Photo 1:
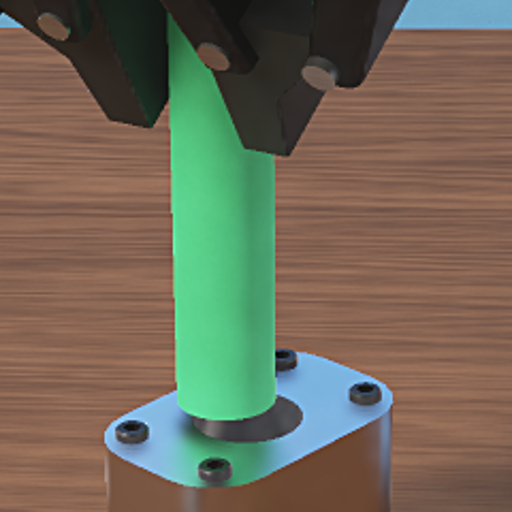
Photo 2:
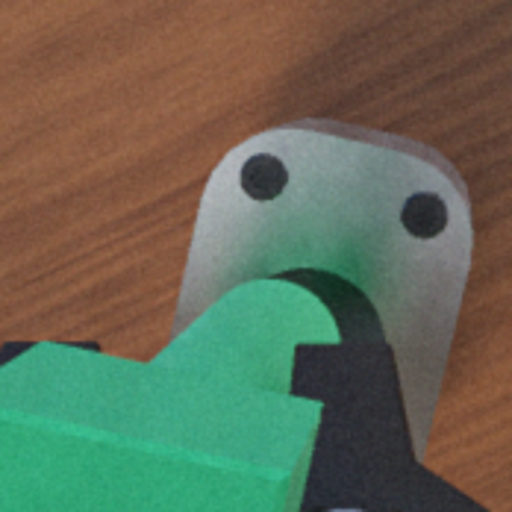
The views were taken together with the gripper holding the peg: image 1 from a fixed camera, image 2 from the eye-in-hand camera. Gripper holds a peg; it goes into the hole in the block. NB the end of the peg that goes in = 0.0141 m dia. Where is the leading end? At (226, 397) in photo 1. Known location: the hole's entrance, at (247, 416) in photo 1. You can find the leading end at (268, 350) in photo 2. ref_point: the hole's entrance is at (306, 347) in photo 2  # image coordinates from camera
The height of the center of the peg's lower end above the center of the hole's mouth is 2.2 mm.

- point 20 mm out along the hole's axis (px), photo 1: (246, 288)
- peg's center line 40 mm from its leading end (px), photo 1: (222, 133)
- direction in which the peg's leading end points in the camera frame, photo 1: [0.04, 0.86, 0.50]
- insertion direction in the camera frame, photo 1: [0.04, 0.86, 0.51]
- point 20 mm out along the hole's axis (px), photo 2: (288, 380)
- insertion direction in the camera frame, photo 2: [-0.01, -0.04, 1.00]
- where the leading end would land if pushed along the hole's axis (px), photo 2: (270, 347)
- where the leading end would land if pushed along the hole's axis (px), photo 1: (226, 411)

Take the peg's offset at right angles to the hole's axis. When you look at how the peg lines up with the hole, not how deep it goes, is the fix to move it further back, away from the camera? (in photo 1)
No

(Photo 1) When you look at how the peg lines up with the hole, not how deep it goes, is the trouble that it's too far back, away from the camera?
Yes

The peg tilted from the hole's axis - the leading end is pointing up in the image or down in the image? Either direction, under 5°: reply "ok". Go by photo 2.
ok

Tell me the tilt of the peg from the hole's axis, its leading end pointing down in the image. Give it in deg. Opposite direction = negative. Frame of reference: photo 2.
0
